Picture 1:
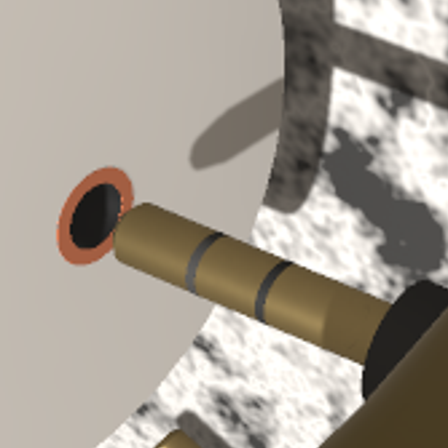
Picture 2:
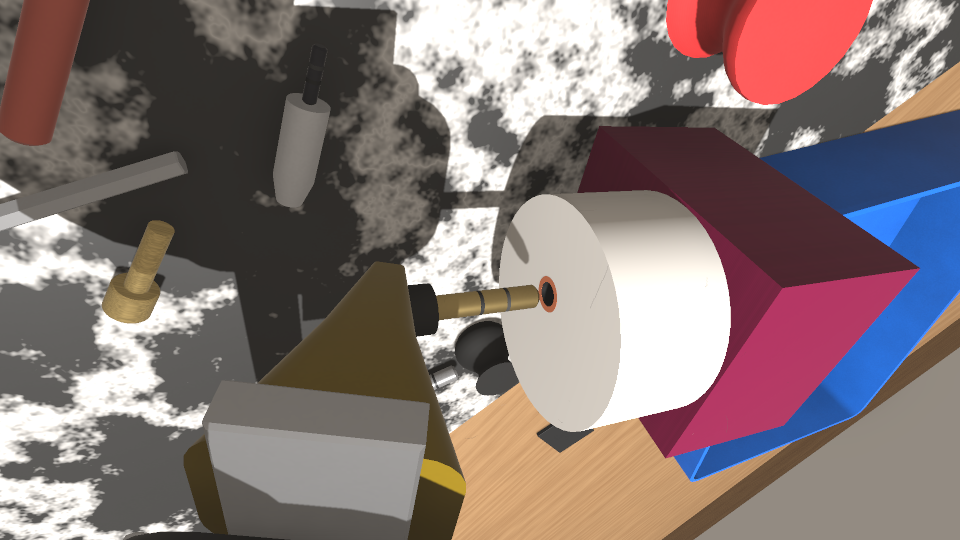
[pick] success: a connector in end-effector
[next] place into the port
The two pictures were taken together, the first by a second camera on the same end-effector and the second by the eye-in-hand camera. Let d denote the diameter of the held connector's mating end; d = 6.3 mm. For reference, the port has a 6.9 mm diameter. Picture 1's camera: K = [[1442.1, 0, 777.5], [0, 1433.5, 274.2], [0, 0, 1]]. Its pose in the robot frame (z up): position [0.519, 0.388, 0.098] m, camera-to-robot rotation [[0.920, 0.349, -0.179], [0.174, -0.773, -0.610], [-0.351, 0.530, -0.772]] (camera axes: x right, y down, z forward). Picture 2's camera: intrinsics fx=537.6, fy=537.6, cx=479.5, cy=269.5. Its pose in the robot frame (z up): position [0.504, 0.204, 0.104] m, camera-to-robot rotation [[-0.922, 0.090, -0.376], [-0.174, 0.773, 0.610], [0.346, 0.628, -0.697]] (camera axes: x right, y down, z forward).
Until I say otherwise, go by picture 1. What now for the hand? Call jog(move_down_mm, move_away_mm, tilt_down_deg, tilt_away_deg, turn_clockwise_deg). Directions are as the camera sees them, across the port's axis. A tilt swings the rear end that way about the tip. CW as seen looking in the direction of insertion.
jog(0.0, 0.0, -1, 0, 0)
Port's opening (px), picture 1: (96, 216)
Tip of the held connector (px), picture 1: (128, 230)
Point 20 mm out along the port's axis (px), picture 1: (274, 288)
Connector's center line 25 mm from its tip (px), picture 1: (354, 324)
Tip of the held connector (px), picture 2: (535, 295)
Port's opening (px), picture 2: (547, 294)
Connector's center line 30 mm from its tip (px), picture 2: (430, 308)
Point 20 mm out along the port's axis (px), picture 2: (480, 302)
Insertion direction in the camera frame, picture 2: [0.92, -0.09, 0.38]
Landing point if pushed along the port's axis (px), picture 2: (547, 294)
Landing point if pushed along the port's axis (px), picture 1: (95, 216)
